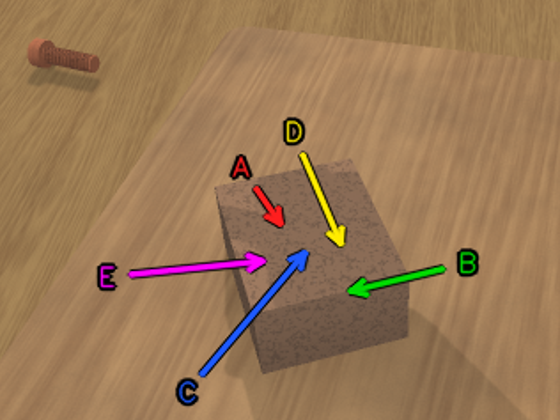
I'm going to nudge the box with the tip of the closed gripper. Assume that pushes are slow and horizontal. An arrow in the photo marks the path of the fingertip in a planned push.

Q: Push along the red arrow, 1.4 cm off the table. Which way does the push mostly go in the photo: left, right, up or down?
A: down

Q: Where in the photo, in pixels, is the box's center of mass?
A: [309, 260]

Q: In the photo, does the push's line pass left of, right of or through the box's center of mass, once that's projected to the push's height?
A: Through it

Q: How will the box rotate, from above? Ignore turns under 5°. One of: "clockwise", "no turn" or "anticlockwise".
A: no turn
